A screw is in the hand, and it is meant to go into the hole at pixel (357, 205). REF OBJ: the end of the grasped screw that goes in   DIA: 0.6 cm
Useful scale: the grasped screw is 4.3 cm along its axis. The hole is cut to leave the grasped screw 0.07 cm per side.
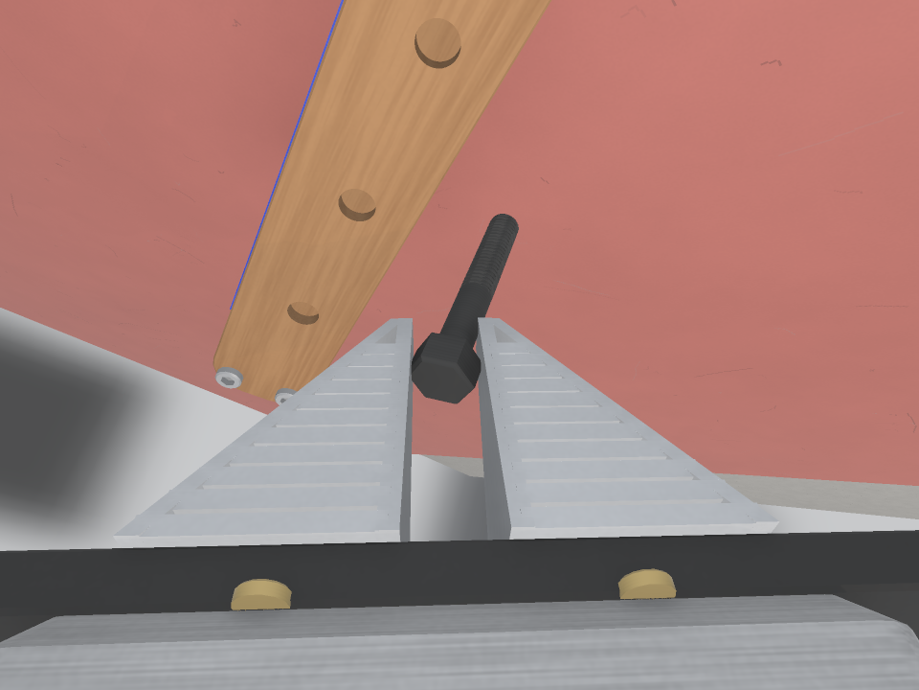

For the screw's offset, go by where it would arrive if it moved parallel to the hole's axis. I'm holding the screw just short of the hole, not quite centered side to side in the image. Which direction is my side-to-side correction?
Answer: Leftward.
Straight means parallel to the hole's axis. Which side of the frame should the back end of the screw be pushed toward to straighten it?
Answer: Right
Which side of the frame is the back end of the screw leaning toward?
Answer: Left
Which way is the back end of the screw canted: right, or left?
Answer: It's canted left.
